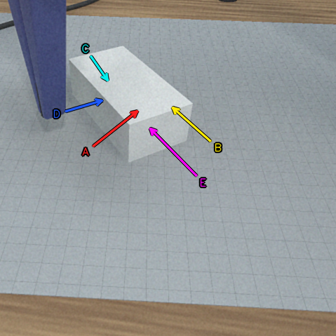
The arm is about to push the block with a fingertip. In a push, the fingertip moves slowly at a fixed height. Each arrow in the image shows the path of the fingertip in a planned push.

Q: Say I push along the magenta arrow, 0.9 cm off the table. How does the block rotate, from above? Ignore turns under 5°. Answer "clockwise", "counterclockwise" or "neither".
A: neither
